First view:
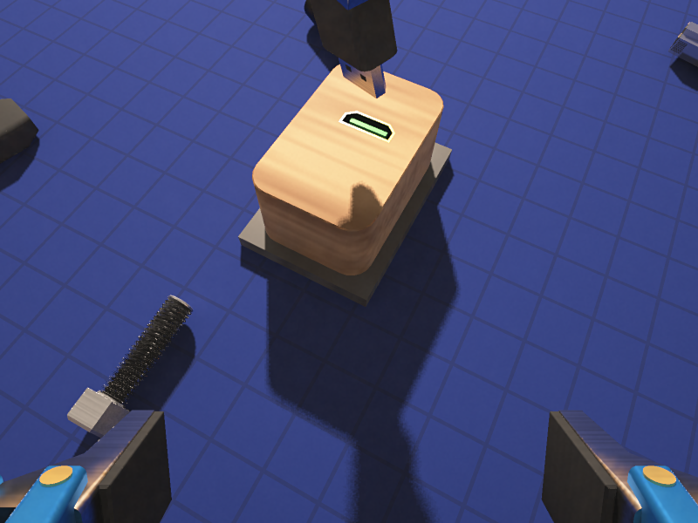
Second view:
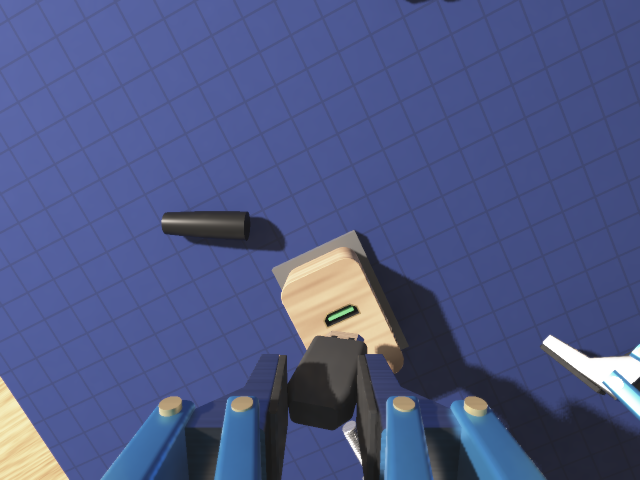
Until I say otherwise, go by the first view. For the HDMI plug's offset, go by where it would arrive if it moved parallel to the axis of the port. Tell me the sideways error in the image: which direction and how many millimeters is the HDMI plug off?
Left, 1 mm

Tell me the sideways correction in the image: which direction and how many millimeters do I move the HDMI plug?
Right, 1 mm

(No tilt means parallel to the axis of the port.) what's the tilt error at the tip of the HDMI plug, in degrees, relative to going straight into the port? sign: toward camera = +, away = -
+7°

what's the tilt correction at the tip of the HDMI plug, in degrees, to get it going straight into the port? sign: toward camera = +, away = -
-7°

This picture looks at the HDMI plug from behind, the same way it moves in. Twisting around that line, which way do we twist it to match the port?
Counterclockwise.

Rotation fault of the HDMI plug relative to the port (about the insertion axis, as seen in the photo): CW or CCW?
CW

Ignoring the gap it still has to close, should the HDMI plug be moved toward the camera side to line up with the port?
No

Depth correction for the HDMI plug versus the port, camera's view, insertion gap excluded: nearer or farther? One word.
farther

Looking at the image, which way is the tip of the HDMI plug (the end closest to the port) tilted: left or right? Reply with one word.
right

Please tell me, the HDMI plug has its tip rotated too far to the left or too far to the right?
Too far to the right.

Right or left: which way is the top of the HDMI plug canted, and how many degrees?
Left, 14 degrees
